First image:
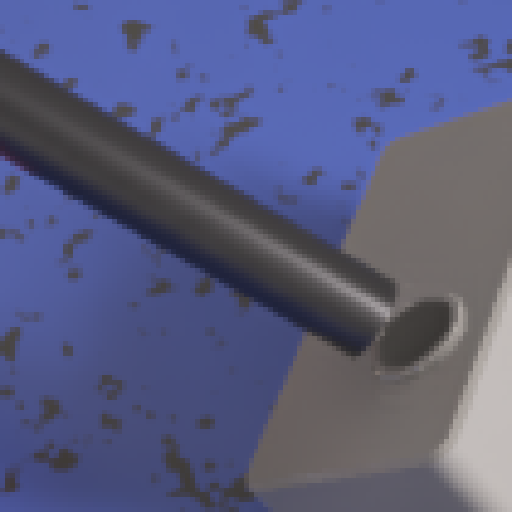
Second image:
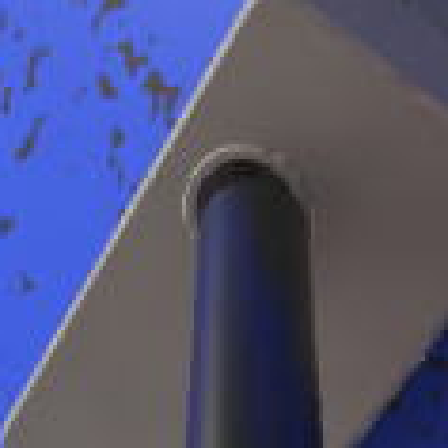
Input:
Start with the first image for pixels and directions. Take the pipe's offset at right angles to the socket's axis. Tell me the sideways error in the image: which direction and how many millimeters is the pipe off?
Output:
Left, 3.6 mm
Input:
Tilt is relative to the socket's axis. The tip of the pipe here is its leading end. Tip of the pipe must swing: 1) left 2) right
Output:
1
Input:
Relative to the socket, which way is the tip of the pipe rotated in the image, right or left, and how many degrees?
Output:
Right, 17 degrees
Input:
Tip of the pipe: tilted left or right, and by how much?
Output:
Right by 17°
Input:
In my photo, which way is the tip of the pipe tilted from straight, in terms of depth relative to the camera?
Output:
Toward the camera
